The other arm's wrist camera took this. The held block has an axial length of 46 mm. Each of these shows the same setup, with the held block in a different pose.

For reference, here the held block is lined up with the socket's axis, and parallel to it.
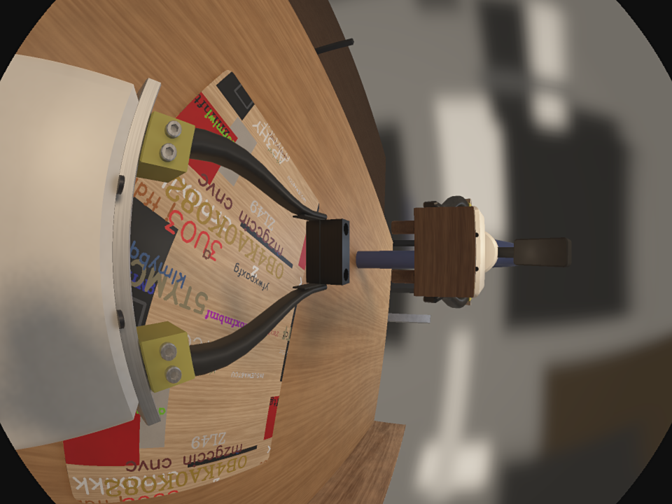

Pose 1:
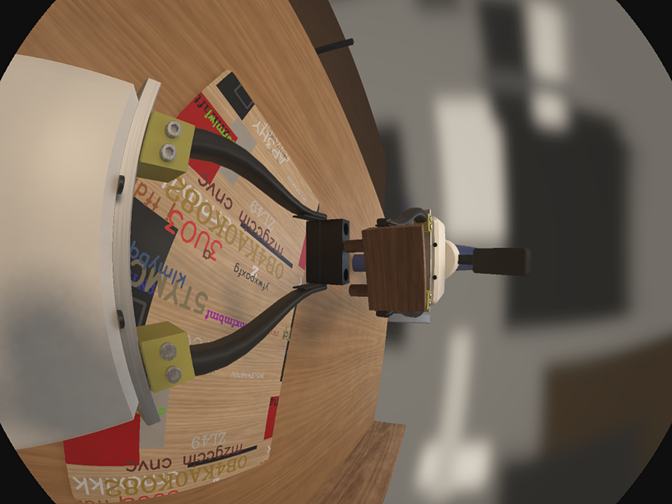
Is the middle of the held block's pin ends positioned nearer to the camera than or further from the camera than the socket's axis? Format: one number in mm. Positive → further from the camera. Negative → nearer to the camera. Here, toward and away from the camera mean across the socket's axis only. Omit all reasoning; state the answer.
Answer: 1

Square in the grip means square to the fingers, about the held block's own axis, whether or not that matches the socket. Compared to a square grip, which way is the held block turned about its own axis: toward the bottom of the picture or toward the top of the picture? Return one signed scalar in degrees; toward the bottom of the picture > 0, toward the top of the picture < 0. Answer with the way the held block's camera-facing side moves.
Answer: 11

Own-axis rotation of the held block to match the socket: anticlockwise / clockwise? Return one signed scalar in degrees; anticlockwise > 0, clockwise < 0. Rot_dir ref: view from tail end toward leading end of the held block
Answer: -11
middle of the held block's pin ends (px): [348, 268]

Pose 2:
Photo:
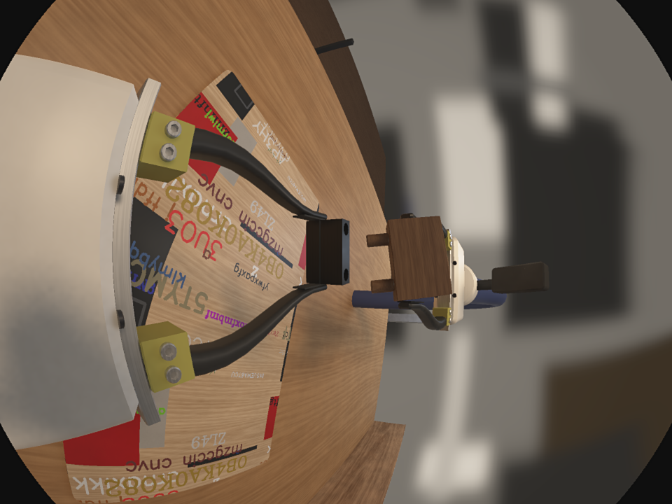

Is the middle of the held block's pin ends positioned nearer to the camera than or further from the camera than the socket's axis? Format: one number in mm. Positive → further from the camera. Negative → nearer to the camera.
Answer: 1

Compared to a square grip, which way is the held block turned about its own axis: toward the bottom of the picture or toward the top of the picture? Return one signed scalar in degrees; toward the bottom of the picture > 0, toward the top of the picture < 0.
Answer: -1

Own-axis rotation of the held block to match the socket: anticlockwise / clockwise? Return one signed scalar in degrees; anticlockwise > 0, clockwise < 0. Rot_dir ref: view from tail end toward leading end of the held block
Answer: 12
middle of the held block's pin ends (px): [368, 263]

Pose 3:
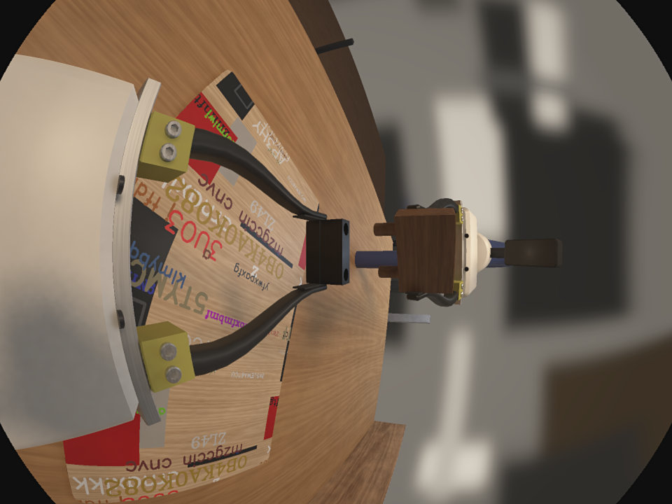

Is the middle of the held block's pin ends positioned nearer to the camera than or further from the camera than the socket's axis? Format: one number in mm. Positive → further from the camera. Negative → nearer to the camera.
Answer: 6

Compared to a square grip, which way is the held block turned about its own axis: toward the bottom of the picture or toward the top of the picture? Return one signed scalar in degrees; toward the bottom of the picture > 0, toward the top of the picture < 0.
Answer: 24

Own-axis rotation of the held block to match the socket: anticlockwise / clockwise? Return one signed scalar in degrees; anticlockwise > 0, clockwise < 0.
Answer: -24
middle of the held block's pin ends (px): [377, 251]

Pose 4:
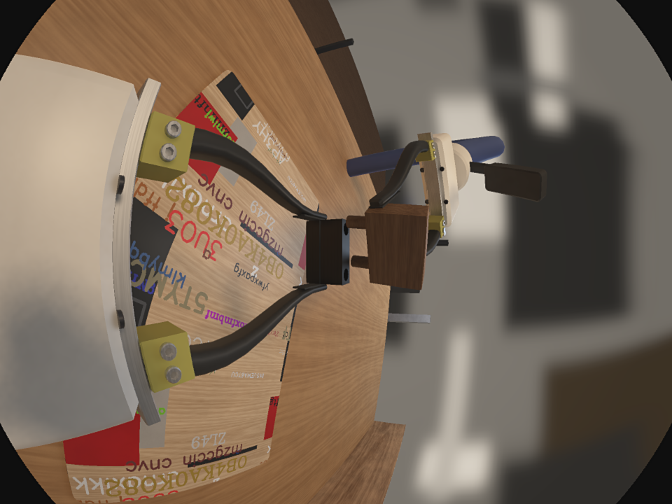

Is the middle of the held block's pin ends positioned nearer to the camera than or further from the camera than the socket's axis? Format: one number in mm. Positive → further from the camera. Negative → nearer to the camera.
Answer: 3

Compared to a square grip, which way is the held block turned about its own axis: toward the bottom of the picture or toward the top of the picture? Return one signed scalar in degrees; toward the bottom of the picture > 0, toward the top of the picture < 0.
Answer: 0

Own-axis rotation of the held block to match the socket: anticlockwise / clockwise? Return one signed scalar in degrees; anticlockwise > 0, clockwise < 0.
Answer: -31
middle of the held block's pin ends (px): [350, 242]

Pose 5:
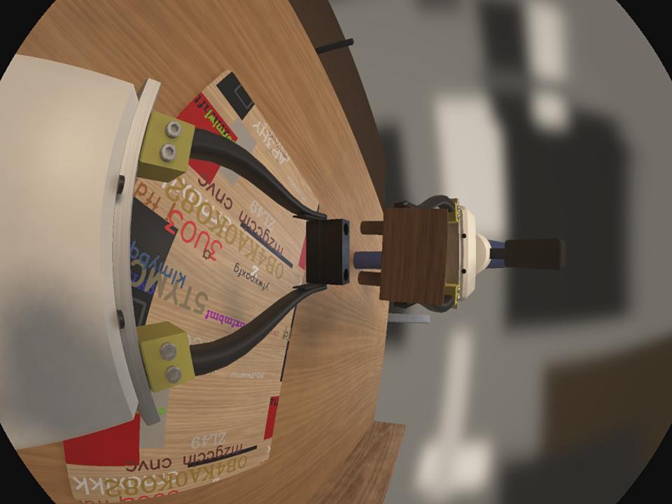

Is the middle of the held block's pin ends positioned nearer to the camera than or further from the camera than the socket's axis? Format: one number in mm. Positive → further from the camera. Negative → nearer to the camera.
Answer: -10

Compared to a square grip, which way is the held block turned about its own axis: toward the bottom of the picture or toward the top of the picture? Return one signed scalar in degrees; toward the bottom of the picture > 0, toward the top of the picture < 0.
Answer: 0

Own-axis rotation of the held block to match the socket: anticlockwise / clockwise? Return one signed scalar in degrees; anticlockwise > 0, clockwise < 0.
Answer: 0
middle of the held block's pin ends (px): [360, 252]
